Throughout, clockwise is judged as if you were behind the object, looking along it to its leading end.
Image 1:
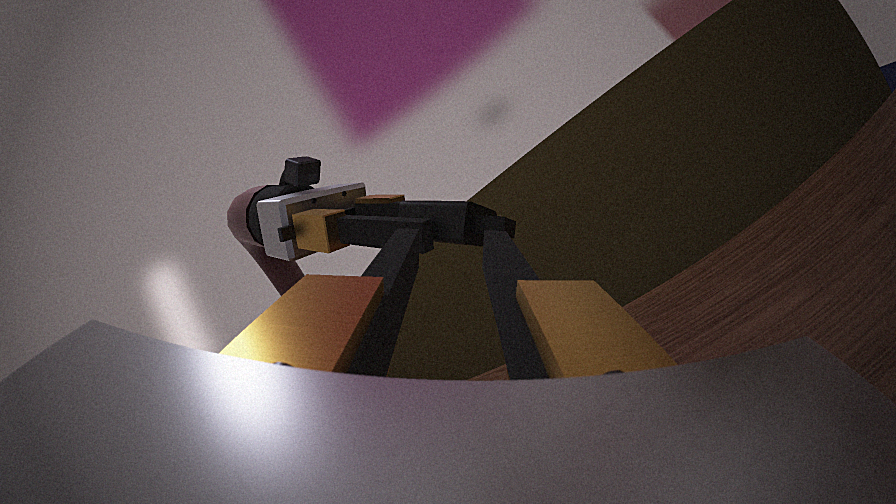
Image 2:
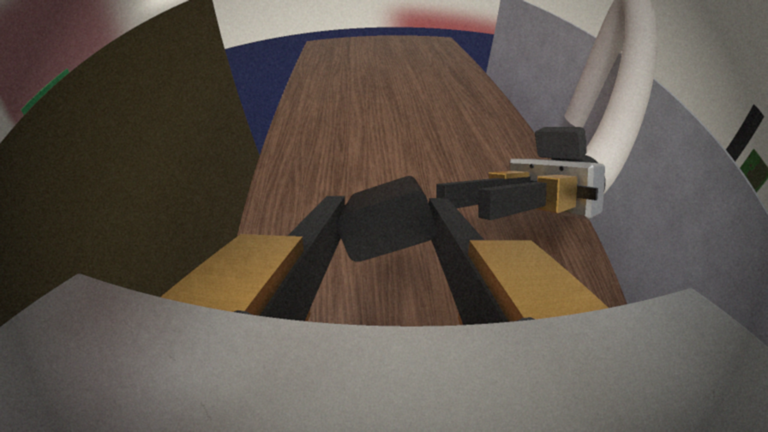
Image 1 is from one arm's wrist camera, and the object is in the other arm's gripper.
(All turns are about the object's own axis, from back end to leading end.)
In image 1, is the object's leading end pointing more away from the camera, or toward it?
toward
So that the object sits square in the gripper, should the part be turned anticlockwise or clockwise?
clockwise
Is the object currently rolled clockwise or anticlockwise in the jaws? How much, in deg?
20 degrees anticlockwise
